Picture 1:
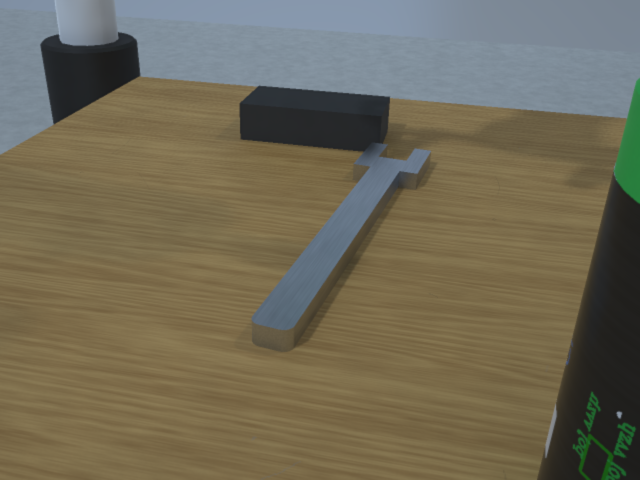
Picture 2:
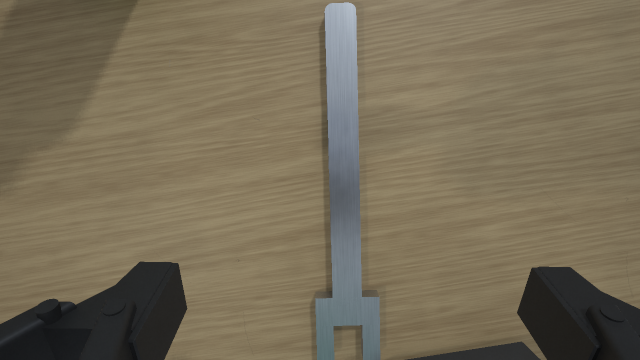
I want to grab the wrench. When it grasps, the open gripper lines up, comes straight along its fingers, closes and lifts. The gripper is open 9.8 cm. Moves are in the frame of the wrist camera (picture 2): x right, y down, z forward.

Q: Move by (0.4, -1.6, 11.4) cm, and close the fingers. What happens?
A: It's held firmly, and lifts cleanly.

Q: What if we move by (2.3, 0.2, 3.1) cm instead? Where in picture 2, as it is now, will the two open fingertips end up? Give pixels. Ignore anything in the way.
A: (276, 267) and (537, 271)

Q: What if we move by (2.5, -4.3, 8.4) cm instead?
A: (292, 155) and (479, 157)

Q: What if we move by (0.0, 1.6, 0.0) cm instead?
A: (183, 342) and (523, 346)

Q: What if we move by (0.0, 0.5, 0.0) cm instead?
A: (183, 303) and (523, 307)
